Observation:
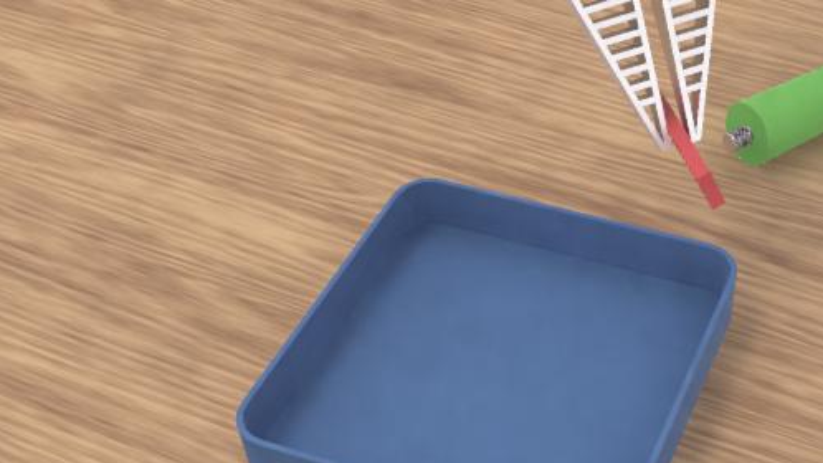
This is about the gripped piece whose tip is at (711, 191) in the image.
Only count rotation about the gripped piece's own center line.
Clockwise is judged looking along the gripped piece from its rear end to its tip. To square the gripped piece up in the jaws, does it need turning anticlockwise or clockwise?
Anticlockwise
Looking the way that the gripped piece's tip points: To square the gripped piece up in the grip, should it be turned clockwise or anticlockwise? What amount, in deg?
16 degrees anticlockwise
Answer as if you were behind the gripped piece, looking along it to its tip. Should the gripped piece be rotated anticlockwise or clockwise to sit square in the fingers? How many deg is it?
16 degrees anticlockwise
